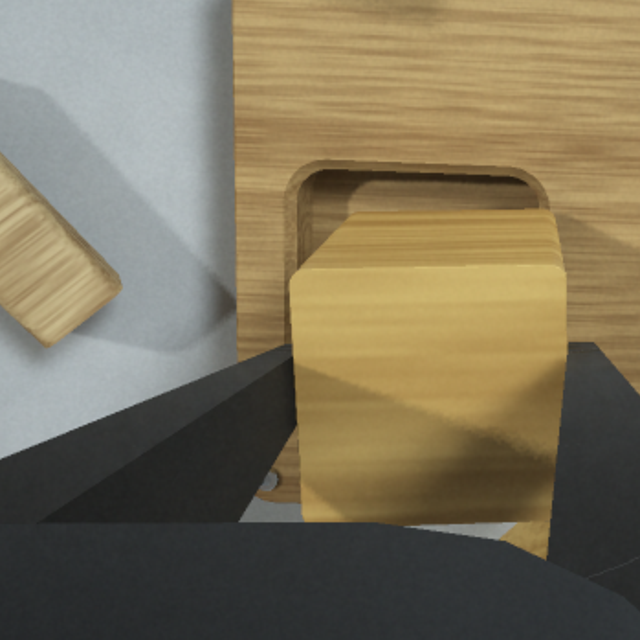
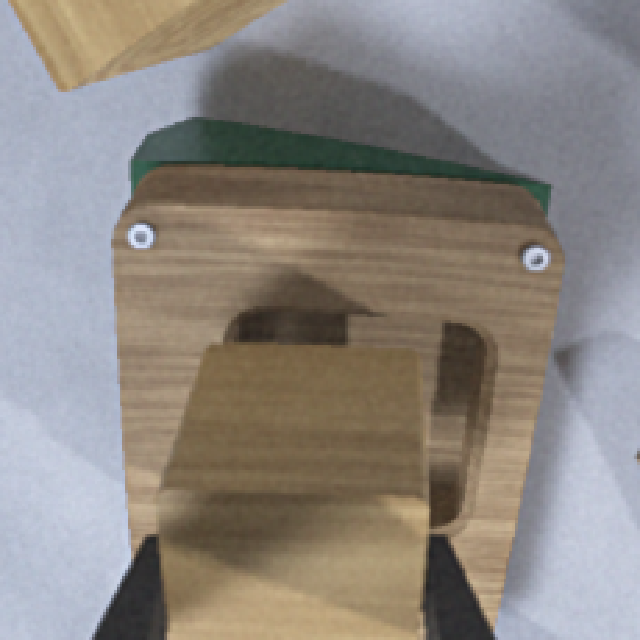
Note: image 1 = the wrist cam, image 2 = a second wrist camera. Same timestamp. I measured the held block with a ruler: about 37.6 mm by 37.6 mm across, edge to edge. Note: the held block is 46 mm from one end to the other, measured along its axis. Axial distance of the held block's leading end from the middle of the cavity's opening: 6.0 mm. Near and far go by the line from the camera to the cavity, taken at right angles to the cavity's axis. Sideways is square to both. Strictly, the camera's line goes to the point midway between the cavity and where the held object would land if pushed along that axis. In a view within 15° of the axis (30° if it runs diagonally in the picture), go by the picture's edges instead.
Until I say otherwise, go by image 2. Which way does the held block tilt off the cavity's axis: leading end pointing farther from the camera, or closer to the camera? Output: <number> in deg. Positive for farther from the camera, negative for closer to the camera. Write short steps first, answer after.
If it were straight, the held block would be seen about 31° from end-on
It's seen about 31° from end-on
Its back end leans 31 - 31 = 0°
Answer: 0
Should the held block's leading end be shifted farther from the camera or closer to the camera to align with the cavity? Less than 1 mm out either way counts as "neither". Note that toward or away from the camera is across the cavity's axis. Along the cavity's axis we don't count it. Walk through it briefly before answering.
Image 2: leading end at (311, 438), cavity at (354, 431)
Image 1: leading end at (454, 311), cavity at (415, 293)
Let g be the gap along the axis, d the offset away from image 2's camera, and s the offset to the right in image 2
s ≈ -7.8 mm
In image 2 it looks 1.2 mm out along the axis: 0.51 g + 0.86 d + 0.03 s = 1.2
In image 1 it looks -0.7 mm out along the axis: 0.27 g - 0.82 d + 0.5 s = -0.7
Solving: g = 6.0 mm, d = -1.9 mm
Answer: Farther
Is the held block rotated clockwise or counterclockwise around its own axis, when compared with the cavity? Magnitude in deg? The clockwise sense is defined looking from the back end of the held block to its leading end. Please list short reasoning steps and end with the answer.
Across its leading end, its midline runs from (208, 435) to (416, 442)
Matched to the cavity, that would run from (208, 431) to (415, 446)
So it's rolled about 3° counterclockwise
Answer: Counterclockwise, 3 deg
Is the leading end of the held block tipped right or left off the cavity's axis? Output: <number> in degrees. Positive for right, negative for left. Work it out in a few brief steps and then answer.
Leading end at (311, 438)
30 mm back along its center line: (299, 536)
If it were straight, that would be at (307, 538)
The difference has a component of 7.2 px left
At about 6.37 px/mm, that's 7.2 / 6.37 = 1.1 mm
Its back end leans asin(1.1 / 30) = 2° that way, so its leading end points right
Answer: 2
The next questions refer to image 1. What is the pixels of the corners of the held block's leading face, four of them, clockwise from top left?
(346, 211), (555, 208), (557, 405), (355, 411)
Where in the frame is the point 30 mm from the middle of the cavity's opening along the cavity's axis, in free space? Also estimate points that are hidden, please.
(389, 338)
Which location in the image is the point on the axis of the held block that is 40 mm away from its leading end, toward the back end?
(436, 384)
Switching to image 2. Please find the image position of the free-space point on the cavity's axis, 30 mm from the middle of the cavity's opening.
(356, 526)
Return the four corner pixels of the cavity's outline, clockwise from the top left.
(233, 314), (492, 330), (460, 536), (232, 523)
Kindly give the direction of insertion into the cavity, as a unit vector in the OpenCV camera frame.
[0.02, -0.63, 0.77]
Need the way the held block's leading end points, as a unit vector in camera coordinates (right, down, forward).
[0.06, -0.62, 0.78]
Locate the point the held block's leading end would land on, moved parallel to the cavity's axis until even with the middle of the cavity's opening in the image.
(312, 421)
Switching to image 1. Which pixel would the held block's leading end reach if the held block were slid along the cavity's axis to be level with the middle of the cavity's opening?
(457, 303)
